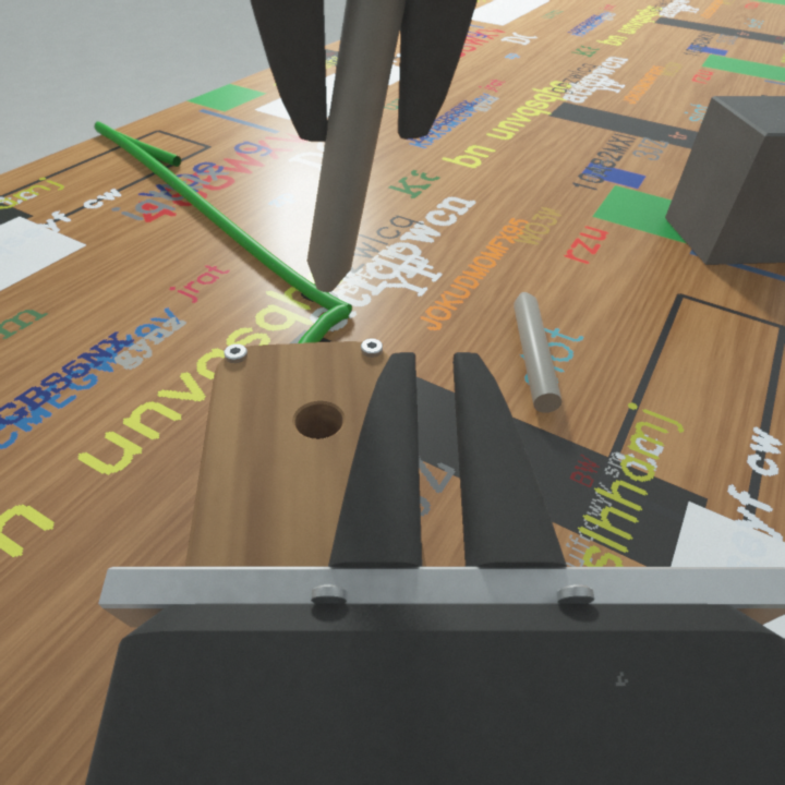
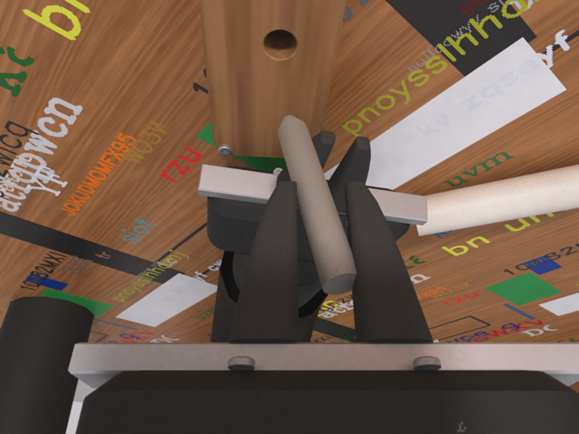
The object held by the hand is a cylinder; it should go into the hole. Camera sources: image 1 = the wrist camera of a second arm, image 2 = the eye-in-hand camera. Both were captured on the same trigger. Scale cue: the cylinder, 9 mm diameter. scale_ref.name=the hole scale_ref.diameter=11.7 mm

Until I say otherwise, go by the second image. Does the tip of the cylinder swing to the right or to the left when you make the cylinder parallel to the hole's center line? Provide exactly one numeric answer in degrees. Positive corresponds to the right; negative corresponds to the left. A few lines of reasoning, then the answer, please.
Tip at [288, 119]
50 mm back along its center line: [332, 253]
If it were straight, that would be at [288, 266]
The difference has a component of 42.4 px to the right
At about 4.18 px/mm, that's 42.4 / 4.18 = 10.1 mm
Its back end leans asin(10.1 / 50) = 12° that way, so its tip points to the left
=> 12
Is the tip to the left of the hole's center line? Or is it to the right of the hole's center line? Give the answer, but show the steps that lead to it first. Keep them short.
Tip at [288, 119], hole at [280, 45]
Gap along the axis ≈ 37.7 mm
Pushed straight in, it lands at [288, 43]
Its miss has a component of 8.7 px to the right
Scale that way ≈ 2.84 px/mm
Offset = 8.7 / 2.84 = 3.1 mm
=> right
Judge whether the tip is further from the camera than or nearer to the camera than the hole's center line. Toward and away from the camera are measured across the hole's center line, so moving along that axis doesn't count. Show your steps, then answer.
The second image: tip at [288, 119], hole at [280, 45]
The first image: tip at [324, 287], hole at [318, 419]
Let g be the gap along the axis, d the offset away from the second image's camera, and s the offset to the right in the second image
s ≈ 3.1 mm
In the second image it looks 21.2 mm out along the axis: 0.58 g + 0.81 d - 0.01 s = 21.2
In the first image it looks 26.5 mm out along the axis: 0.68 g - 0.73 d + 0.02 s = 26.5
Solving: g = 37.9 mm, d = -0.9 mm
=> nearer
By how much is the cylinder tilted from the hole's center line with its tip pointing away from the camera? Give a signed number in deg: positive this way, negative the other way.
5
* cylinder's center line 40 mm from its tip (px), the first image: [363, 72]
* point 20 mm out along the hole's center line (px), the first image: [314, 357]
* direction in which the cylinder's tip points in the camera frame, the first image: [-0.22, 0.78, 0.59]
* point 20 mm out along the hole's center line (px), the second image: [279, 83]
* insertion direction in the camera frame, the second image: [0.00, -0.83, 0.56]
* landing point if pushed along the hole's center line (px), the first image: [331, 415]
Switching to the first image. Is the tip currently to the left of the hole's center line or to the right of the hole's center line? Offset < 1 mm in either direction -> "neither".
right
